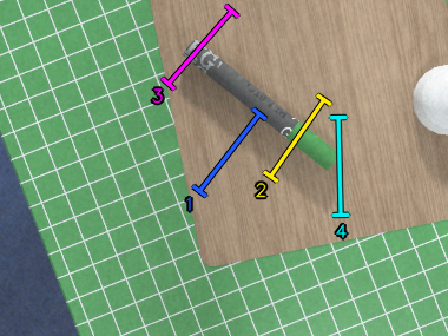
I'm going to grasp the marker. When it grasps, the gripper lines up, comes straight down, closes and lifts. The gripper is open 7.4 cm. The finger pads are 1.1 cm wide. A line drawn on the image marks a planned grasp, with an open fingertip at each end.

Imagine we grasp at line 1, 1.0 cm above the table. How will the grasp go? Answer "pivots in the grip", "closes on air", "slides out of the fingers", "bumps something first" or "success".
bumps something first
